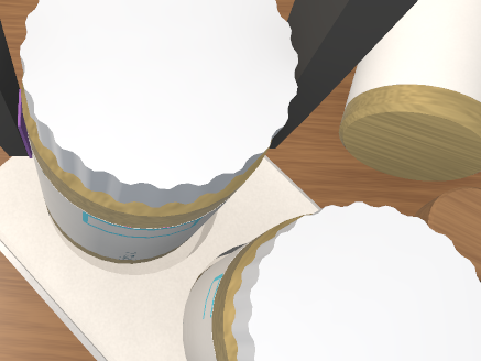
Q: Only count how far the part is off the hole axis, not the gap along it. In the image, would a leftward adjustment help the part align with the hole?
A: No
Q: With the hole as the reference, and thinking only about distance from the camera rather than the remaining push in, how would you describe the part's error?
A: Further from the camera than the target
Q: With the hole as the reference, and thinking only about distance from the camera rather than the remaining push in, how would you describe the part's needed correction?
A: Closer to the camera
